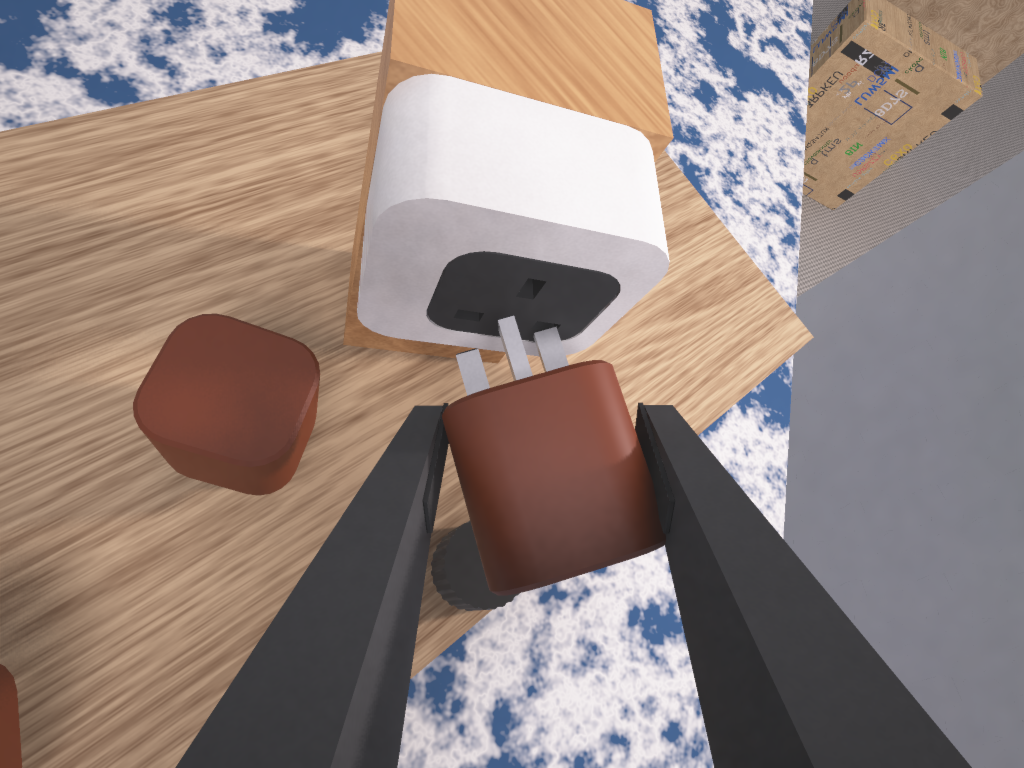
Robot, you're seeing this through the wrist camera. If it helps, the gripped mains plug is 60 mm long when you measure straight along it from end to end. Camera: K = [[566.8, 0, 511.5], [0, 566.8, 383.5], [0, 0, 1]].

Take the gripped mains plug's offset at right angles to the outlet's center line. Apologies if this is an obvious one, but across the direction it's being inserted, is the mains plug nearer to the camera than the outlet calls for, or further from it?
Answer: further

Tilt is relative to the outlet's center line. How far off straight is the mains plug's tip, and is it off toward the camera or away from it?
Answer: 10°, toward the camera

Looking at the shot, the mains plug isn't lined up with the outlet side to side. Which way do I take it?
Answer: Right

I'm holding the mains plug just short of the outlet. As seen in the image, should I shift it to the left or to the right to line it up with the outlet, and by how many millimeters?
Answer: To the right, 3.9 mm

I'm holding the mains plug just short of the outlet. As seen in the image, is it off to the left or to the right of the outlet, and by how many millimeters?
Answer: To the left, 3.9 mm

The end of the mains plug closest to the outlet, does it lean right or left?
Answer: It leans left.

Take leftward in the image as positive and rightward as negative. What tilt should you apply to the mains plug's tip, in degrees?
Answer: -15°

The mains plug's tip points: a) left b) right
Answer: a
